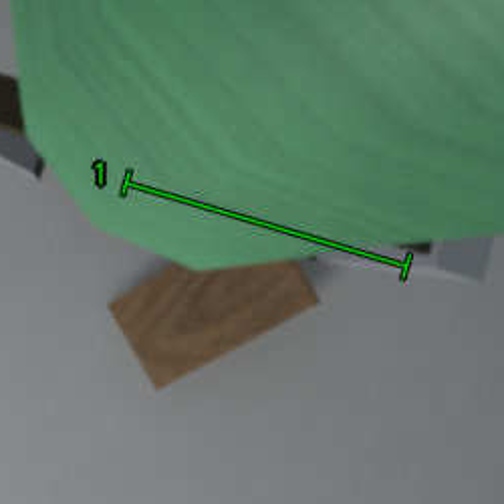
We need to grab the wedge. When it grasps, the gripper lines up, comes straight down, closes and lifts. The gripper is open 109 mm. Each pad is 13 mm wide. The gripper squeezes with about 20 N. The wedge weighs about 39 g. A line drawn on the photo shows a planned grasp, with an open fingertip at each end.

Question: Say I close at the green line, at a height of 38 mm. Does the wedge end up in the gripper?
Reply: No.
